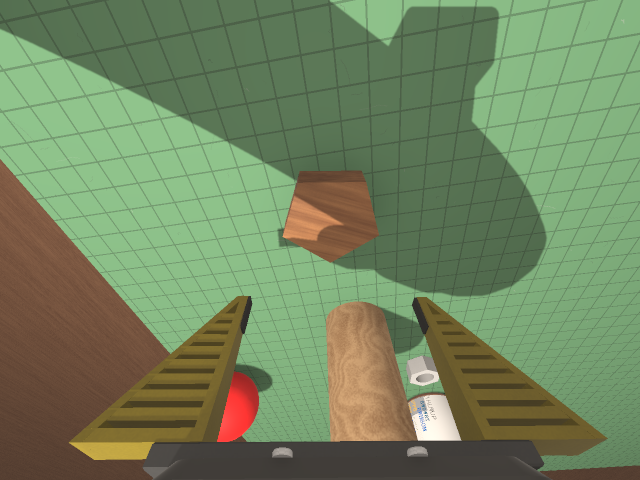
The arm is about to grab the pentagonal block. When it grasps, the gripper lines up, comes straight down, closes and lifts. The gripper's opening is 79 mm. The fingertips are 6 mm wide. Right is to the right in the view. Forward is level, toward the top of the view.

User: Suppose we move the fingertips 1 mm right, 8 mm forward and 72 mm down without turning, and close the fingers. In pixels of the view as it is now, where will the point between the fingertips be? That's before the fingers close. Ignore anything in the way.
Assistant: [329, 214]

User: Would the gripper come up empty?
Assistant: No.
